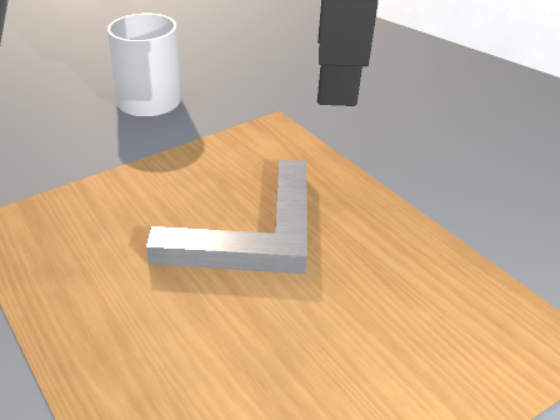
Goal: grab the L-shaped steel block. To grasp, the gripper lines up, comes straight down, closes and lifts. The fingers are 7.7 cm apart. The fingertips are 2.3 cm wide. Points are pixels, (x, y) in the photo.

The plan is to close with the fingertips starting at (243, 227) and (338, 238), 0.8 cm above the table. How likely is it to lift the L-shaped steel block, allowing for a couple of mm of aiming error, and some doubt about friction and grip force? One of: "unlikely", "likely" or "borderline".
borderline
